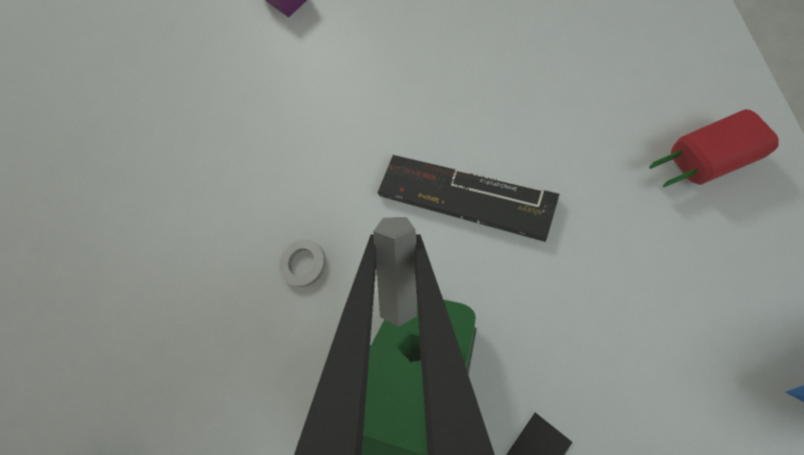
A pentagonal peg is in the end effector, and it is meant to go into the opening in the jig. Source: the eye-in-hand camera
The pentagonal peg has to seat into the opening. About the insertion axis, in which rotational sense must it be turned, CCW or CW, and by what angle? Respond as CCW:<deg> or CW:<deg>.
CW:19
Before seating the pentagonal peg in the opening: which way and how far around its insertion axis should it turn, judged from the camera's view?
clockwise 19°
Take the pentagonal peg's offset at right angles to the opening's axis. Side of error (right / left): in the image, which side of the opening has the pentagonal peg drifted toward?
Left
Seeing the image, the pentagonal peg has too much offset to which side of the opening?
The left
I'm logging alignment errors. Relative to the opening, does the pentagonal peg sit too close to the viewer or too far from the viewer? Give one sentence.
It sits too far from the viewer.
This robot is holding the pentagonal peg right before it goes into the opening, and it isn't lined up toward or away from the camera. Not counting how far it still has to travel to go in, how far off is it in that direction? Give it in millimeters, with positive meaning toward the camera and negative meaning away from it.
-3.6 mm
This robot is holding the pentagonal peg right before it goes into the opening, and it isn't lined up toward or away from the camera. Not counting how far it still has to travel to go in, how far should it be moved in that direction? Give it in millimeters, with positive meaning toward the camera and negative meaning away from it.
+3.6 mm
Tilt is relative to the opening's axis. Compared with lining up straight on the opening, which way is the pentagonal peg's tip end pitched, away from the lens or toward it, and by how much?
Away from the lens, 2°
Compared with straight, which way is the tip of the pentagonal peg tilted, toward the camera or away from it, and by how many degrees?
Away from the camera, 2°
